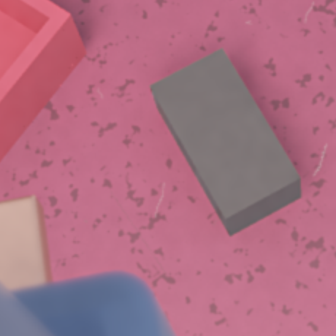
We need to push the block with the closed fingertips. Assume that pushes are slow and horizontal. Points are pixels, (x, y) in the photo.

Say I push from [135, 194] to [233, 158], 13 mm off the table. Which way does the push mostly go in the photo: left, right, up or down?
right

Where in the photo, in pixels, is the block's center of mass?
[226, 142]

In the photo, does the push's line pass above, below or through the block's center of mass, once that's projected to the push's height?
Below it

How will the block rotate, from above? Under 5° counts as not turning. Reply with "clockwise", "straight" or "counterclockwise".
counterclockwise
